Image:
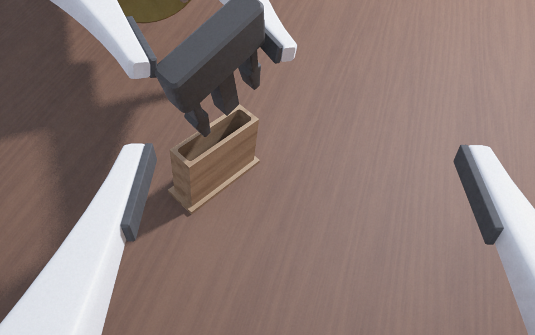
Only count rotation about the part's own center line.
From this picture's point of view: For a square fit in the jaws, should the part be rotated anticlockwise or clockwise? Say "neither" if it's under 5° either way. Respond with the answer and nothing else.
clockwise

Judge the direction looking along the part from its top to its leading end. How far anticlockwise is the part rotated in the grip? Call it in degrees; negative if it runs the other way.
26

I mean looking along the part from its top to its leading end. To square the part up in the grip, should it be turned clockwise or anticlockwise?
clockwise

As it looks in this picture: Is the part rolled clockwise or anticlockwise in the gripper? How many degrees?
26° anticlockwise
